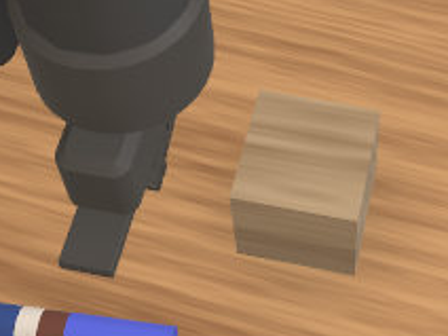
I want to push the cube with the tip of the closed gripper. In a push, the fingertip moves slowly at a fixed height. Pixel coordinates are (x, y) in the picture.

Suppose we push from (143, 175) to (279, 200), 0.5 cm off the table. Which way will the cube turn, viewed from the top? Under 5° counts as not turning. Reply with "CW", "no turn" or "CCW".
no turn

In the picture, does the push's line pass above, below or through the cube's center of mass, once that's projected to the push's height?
Through it

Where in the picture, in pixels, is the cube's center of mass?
(307, 183)
